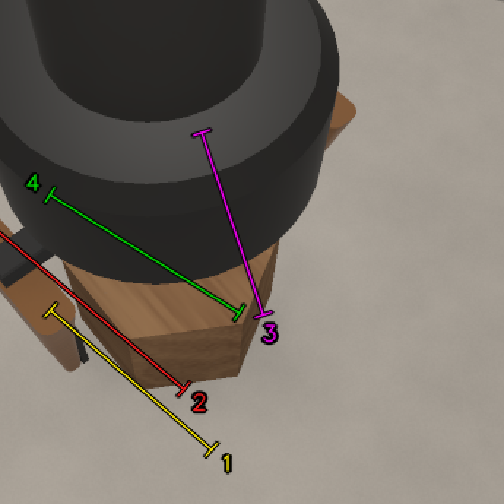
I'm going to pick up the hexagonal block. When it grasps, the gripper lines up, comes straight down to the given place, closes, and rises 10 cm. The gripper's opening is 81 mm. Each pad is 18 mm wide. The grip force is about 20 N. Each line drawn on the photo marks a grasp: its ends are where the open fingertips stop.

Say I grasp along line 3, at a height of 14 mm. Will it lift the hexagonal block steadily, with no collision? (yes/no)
no
